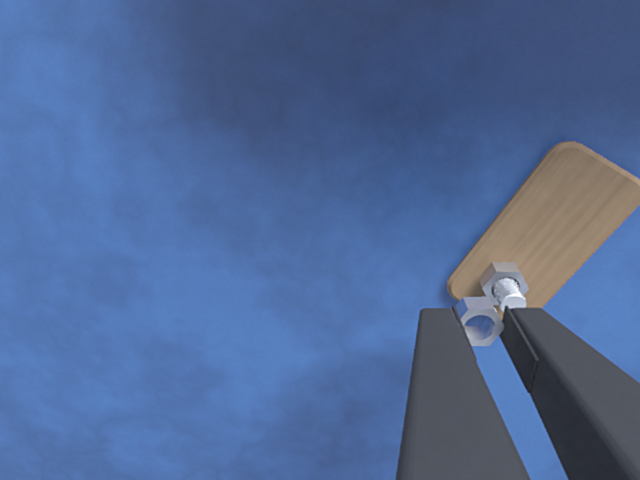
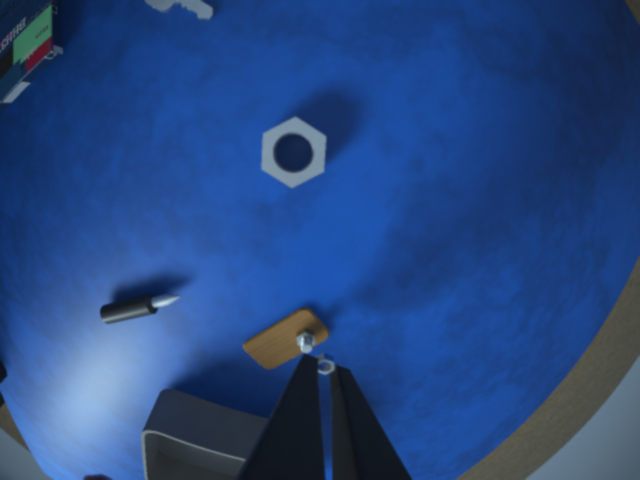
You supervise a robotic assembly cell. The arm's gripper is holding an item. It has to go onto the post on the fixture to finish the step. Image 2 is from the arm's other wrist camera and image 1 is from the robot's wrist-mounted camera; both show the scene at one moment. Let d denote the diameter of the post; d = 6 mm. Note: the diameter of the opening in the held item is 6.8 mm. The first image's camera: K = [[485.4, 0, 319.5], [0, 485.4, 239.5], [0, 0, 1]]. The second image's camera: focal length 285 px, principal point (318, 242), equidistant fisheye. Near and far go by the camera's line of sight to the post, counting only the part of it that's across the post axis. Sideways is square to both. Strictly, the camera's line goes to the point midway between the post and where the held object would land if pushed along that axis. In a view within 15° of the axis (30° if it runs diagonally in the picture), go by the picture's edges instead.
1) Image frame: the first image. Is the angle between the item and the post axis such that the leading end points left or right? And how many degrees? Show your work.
Leading end at (472, 314)
10 mm back along its center line: (485, 342)
If it were straight, that would be at (482, 342)
The difference has a component of 3.0 px right
At about 5.0 px/mm, that's 3.0 / 5.0 = 0.6 mm
Its back end leans asin(0.6 / 10) = 3° that way, so its leading end points left
=> 3° left
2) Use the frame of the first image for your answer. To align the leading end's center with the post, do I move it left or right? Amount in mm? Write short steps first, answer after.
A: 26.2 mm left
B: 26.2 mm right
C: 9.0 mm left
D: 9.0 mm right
Leading end at (472, 314), post at (513, 305)
Gap along the axis ≈ 4.5 mm
Pushed straight on, it lands at (469, 302)
Its miss has a component of 40.3 px left
Scale that way ≈ 4.48 px/mm
Offset = 40.3 / 4.48 = 9.0 mm
=> D
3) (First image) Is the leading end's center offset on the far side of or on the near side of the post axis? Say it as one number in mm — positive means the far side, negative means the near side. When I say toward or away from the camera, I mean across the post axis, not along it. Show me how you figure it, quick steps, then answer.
The first image: leading end at (472, 314), post at (513, 305)
The second image: leading end at (324, 360), post at (306, 348)
Let g be the gap along the axis, d the offset away from the first image's camera, and s the offset to the right in the first image
s ≈ -9.0 mm
In the first image it looks -1.4 mm out along the axis: 0.61 g + 0.79 d + 0.05 s = -1.4
In the second image it looks 6.7 mm out along the axis: 0.64 g - 0.77 d - 0.03 s = 6.7
Solving: g = 4.5 mm, d = -4.6 mm
=> -4.6
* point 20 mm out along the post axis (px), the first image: (541, 364)
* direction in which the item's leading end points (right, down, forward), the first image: [0.02, -0.44, 0.90]
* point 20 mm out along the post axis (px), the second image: (308, 375)
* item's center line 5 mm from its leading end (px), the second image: (324, 366)
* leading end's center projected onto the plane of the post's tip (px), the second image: (323, 354)
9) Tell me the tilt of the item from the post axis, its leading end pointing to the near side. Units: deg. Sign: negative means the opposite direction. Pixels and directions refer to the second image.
-1
